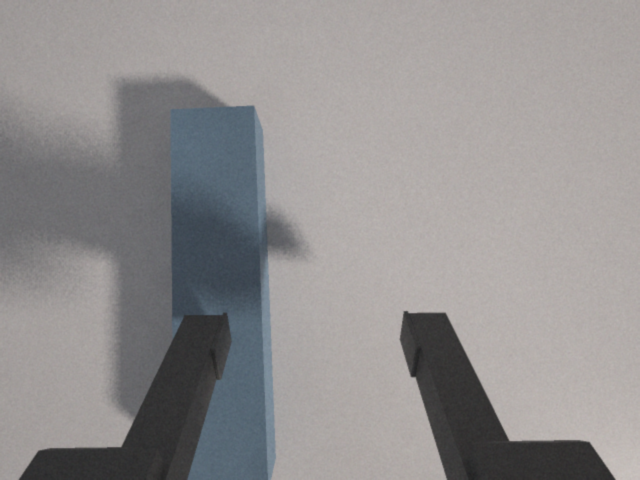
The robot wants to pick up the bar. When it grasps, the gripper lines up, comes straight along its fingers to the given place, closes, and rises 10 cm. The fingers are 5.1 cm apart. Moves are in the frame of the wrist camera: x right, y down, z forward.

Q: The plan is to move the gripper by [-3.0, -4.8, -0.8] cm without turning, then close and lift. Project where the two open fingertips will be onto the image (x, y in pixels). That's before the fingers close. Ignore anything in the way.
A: [110, 160] and [297, 159]

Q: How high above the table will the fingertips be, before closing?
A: 4.3 cm

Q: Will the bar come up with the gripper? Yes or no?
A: No
